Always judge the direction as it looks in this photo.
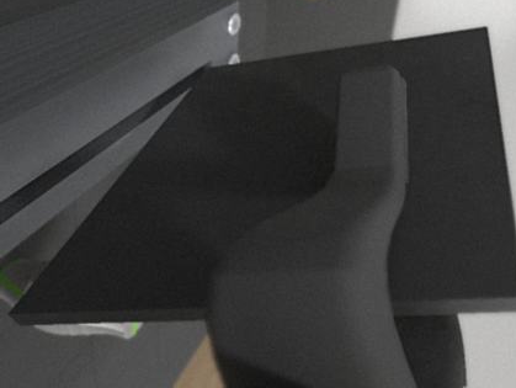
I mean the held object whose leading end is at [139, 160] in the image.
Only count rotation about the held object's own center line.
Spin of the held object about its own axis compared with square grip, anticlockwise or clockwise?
Clockwise
